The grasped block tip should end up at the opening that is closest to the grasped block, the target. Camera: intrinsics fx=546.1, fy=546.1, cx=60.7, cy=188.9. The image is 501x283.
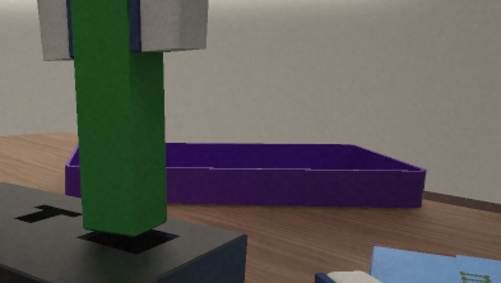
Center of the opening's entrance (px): [128, 236]
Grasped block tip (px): [125, 226]
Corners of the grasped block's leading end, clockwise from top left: [86, 229], [117, 217], [164, 223], [134, 237]
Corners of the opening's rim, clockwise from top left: [80, 237], [122, 223], [176, 236], [135, 252]
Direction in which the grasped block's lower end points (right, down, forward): [0.06, 0.98, 0.20]
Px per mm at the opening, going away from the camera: 1.2
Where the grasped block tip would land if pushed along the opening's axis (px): [125, 234]

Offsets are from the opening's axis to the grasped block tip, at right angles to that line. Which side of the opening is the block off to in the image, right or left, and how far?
Left, 0.8 mm

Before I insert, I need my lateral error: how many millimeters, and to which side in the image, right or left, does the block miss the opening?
0.8 mm, left

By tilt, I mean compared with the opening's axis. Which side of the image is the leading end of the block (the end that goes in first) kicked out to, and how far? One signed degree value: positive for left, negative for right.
-3°

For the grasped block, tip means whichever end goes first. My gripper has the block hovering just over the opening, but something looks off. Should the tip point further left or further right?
Further left.

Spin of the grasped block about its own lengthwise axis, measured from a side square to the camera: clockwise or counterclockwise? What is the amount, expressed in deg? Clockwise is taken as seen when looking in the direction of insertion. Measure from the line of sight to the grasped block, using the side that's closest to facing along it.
34° clockwise

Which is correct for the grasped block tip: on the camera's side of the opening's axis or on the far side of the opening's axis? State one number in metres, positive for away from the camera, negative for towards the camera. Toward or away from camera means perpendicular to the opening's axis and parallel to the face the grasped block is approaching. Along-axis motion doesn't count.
0.0015
